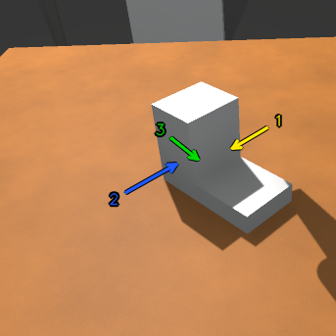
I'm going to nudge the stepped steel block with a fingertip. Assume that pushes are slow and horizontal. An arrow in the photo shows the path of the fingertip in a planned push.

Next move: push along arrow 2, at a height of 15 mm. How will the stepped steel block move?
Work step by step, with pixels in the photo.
The push goes from (126, 192) to (176, 164).
In the photo, it goes mostly right.
The center of mass is at (209, 152). Projected to the push's height, it's at (210, 163).
The push's line passes above the center of mass.
Pushing right, above the center of mass, turns it clockwise.
Answer: It slides, and turns clockwise by about 15° (seen from above).
